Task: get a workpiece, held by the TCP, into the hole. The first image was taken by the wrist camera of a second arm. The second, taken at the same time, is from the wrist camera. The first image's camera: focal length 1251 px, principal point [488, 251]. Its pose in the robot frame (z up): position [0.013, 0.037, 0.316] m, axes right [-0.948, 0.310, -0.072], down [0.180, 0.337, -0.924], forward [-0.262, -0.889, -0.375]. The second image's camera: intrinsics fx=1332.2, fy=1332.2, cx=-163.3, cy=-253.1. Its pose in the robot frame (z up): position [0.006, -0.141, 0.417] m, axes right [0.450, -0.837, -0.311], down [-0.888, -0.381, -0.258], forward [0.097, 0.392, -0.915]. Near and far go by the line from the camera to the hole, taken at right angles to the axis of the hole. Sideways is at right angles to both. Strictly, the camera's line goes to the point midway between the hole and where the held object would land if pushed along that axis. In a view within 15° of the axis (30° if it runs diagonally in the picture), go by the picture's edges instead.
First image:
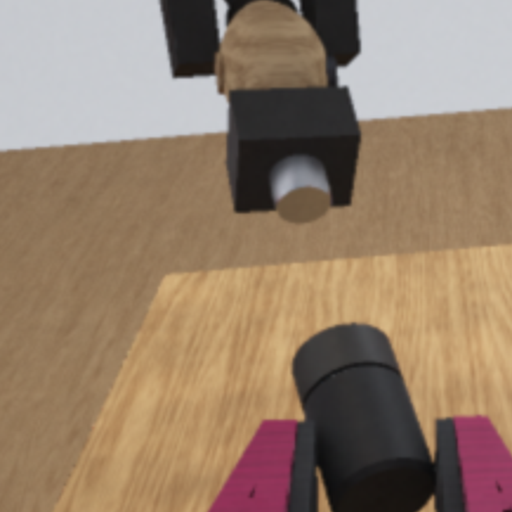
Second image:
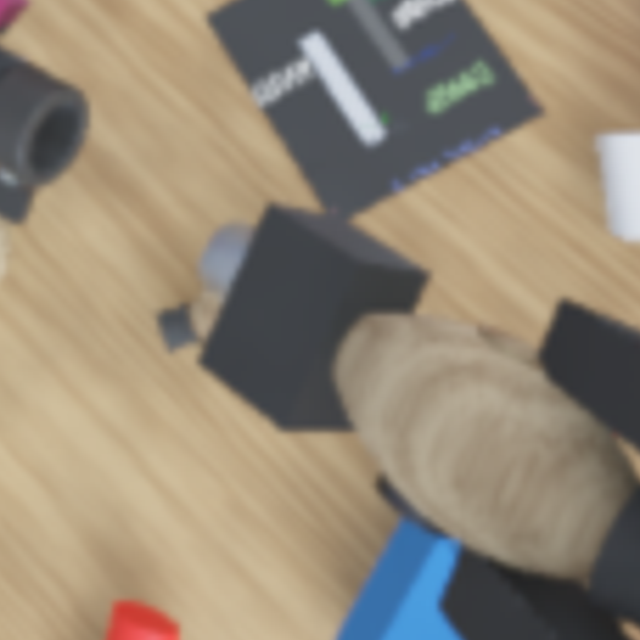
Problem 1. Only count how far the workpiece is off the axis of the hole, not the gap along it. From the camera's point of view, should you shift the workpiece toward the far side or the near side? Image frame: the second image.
The far side
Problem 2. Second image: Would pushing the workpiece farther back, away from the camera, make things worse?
No
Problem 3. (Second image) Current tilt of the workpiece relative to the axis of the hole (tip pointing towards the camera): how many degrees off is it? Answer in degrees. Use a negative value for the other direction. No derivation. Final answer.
-5
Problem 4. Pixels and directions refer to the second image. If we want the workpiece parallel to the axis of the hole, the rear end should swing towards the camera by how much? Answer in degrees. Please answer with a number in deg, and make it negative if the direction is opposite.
-5
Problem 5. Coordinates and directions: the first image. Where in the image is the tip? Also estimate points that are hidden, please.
[304, 205]
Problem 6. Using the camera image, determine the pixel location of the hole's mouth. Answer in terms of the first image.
[341, 356]
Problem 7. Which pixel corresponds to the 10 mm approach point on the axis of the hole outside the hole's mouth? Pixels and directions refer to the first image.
[324, 305]
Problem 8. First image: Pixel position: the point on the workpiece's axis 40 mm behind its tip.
[265, 32]
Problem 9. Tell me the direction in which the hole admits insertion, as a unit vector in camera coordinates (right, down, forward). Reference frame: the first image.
[0.31, 0.68, -0.67]
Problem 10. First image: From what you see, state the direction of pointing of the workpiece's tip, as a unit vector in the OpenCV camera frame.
[0.25, 0.75, -0.61]
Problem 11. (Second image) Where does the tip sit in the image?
[223, 253]
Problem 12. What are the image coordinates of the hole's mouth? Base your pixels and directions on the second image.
[56, 139]
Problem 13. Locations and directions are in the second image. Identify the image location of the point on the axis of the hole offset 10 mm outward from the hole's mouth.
[119, 176]
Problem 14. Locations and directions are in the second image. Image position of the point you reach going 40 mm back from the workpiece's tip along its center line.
[586, 510]
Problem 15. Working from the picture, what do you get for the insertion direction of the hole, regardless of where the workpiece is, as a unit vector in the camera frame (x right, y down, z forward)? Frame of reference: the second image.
[-0.65, -0.25, 0.72]
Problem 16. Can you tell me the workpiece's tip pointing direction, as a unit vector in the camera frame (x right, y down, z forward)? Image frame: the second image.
[-0.56, -0.26, 0.79]
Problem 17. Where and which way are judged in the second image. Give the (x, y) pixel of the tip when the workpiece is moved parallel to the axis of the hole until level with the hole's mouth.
[38, 140]
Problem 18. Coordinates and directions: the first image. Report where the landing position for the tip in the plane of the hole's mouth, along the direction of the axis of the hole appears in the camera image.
[347, 337]
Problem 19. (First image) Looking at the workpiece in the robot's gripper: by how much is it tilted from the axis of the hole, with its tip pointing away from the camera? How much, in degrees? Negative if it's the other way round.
5
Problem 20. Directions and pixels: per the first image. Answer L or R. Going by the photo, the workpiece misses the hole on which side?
R
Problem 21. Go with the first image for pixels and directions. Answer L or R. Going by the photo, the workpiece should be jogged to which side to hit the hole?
L
